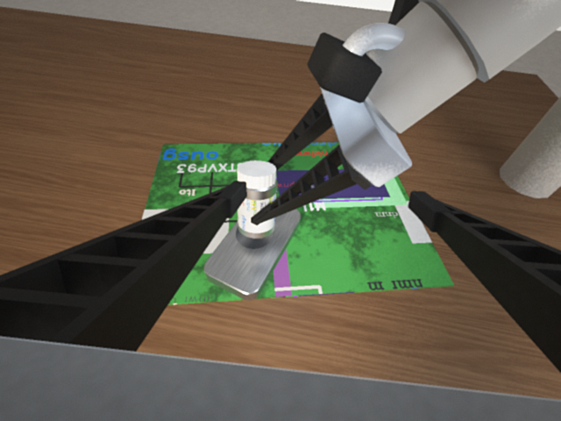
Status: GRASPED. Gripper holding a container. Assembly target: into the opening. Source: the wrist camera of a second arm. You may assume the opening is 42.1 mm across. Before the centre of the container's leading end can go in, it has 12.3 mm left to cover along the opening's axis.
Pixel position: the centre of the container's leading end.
(256,228)
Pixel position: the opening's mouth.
(254,233)
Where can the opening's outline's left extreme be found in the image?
(235,233)
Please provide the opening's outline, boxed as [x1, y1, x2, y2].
[235, 219, 272, 248]
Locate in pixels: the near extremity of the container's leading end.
(256,238)
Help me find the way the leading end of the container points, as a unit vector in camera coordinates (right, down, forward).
[-0.05, 0.84, 0.55]
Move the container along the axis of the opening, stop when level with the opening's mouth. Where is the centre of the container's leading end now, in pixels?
(256,234)
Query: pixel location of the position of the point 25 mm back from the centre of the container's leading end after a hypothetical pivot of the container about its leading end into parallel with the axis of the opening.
(256,213)
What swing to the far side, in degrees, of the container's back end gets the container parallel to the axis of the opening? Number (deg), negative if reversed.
-16
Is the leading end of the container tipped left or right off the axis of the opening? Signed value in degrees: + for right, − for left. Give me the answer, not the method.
-1
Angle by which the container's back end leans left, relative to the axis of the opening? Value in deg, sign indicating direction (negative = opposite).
-1
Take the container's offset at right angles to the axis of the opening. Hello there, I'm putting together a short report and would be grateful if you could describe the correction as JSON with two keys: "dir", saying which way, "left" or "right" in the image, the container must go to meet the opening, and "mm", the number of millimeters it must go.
{"dir": "left", "mm": 2.7}
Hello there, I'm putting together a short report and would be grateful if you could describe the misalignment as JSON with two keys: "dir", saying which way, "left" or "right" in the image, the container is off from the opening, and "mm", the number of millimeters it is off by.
{"dir": "right", "mm": 2.7}
